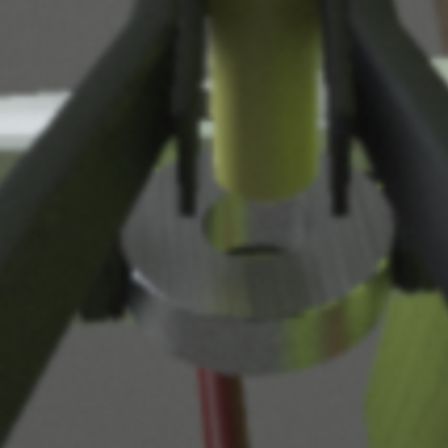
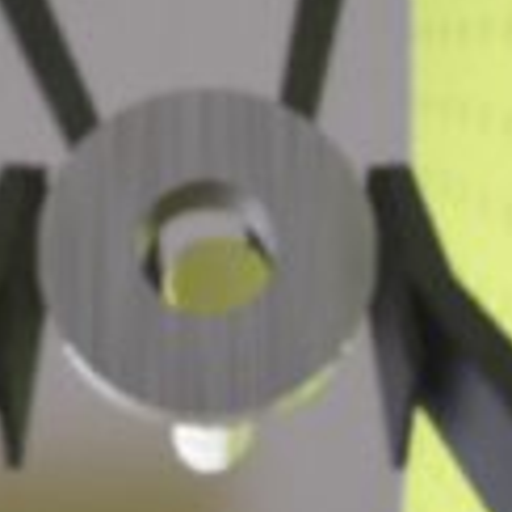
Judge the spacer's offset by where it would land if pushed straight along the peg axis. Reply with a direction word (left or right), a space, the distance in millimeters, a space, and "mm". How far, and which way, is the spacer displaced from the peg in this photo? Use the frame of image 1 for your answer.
left 1.6 mm

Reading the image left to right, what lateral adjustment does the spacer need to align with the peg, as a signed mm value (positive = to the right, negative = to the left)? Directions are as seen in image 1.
+1.6 mm

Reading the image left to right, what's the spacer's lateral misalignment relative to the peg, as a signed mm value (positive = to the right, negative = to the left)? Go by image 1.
-1.6 mm
